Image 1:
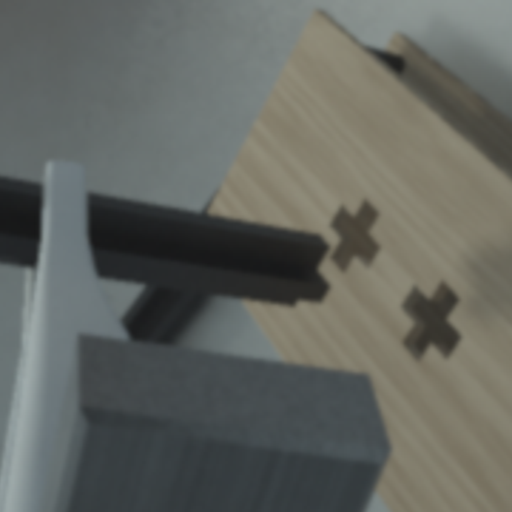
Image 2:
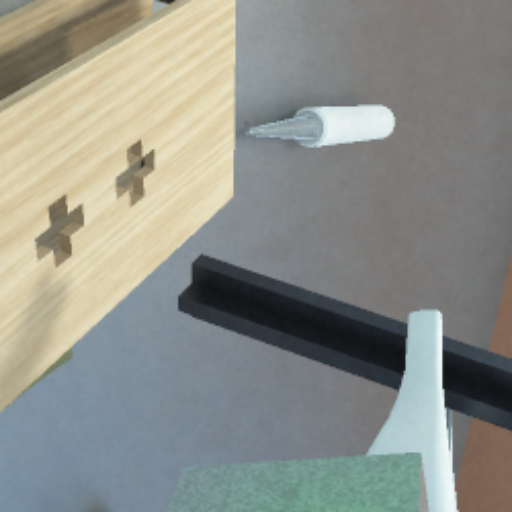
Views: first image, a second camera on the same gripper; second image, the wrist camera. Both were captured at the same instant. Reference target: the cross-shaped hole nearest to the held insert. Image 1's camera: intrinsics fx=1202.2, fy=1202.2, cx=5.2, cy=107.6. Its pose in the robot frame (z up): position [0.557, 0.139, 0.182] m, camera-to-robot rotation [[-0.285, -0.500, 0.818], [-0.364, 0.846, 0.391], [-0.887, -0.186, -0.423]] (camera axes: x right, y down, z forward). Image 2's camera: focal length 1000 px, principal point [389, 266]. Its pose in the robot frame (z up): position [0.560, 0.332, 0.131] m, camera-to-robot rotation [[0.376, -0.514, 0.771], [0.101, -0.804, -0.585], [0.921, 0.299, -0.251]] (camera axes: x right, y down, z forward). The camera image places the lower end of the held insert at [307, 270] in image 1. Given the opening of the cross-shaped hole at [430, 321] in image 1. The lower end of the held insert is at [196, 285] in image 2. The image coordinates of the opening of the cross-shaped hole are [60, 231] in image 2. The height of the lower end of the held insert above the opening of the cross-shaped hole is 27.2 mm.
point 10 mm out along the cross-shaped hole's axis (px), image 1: [385, 314]
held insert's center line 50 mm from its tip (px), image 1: [32, 225]
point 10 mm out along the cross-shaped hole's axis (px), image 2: [106, 247]
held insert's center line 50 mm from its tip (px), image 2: [451, 374]
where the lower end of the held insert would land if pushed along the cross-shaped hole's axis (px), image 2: [71, 242]
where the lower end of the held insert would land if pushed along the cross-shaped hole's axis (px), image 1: [433, 291]

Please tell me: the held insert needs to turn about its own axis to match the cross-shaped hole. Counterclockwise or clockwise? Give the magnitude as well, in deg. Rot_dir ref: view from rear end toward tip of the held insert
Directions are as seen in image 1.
counterclockwise, 0.9°

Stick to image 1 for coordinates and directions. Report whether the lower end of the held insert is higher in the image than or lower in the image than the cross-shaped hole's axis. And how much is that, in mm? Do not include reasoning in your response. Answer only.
higher, 5.0 mm

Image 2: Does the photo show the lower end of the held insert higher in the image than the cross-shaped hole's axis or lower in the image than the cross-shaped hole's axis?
lower

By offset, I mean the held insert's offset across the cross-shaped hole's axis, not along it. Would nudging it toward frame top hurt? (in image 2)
No

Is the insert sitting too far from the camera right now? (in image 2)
Yes

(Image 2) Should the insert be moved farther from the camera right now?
No

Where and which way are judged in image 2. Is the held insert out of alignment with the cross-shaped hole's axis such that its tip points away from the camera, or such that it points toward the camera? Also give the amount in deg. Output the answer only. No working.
0.0°
